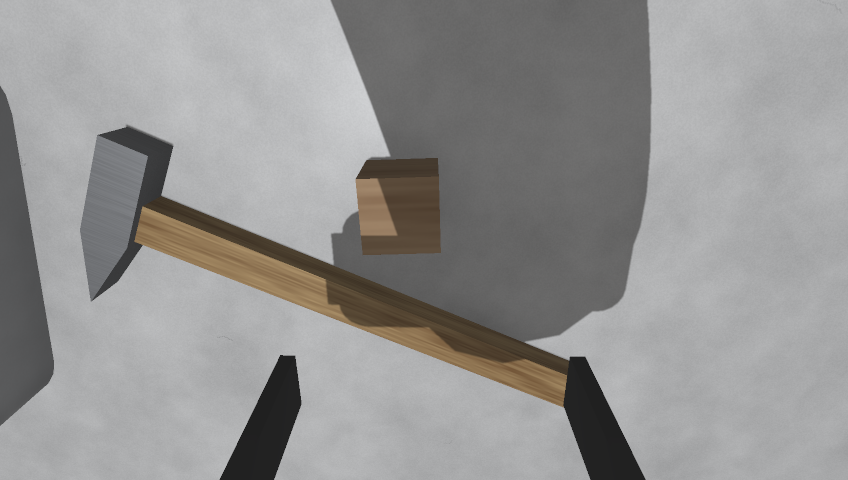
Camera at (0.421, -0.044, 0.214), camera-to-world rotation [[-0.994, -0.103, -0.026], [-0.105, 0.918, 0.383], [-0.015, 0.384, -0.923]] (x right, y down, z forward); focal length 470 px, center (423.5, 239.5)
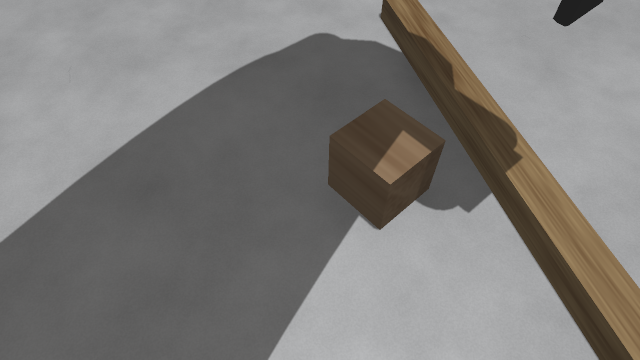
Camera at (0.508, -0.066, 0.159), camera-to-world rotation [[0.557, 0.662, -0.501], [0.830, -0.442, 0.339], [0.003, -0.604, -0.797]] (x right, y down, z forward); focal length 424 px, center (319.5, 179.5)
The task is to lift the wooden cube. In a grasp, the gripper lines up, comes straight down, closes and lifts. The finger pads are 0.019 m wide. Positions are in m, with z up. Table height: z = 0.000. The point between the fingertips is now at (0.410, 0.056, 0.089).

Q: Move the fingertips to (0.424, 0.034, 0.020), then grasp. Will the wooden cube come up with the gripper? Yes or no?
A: Yes

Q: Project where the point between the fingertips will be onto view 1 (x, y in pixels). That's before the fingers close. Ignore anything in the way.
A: (405, 232)

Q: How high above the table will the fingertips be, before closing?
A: 0.020 m

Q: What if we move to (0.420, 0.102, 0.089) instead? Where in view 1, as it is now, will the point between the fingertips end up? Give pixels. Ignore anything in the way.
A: (390, 476)

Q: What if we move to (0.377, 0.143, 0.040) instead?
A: (477, 461)

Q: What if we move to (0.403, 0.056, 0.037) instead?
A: (446, 300)

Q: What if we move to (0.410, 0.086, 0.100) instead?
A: (421, 473)
